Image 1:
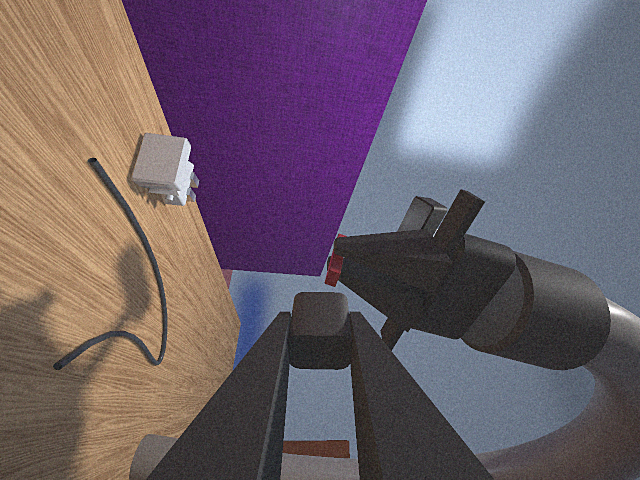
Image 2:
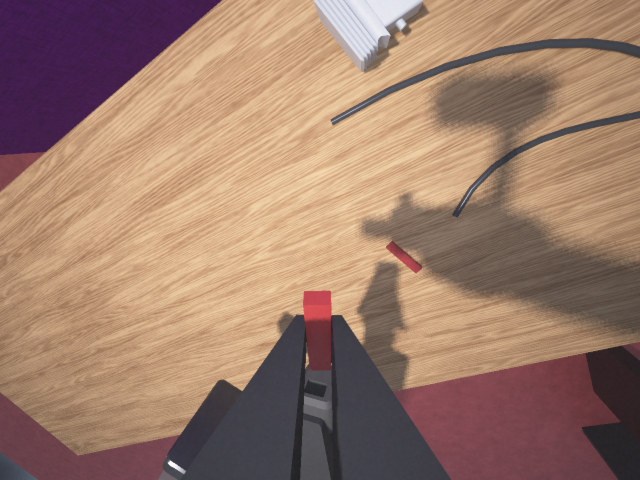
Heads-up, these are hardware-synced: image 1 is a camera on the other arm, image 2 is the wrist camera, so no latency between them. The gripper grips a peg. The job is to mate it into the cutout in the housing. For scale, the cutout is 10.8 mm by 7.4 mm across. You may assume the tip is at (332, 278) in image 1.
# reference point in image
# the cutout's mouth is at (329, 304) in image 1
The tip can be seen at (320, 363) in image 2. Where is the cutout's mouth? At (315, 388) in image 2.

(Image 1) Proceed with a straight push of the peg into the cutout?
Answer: Not yet. Tilt the peg's tail end 9° left and 4° to the near side, pivoting on its tip. Twist it 16° clockwise, as seen from its tail end. Shift the peg 1.5 mm left and 4.0 mm to the near side. Then push it straight in.
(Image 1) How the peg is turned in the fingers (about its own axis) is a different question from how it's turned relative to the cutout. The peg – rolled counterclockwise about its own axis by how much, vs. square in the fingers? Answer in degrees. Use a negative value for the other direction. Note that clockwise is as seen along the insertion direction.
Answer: 0
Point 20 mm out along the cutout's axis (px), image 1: (329, 276)
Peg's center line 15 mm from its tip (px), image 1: (335, 264)
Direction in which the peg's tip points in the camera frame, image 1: [-0.17, 0.45, -0.88]
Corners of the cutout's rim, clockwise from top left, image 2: (308, 379), (327, 384), (323, 397), (303, 392)
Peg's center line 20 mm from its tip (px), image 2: (319, 339)
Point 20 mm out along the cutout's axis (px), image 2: (313, 362)
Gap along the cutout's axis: 23.3 mm
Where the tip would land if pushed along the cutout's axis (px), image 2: (322, 393)
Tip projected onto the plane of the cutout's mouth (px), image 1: (333, 310)
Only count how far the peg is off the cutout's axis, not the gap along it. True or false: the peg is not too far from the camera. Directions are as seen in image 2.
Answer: True
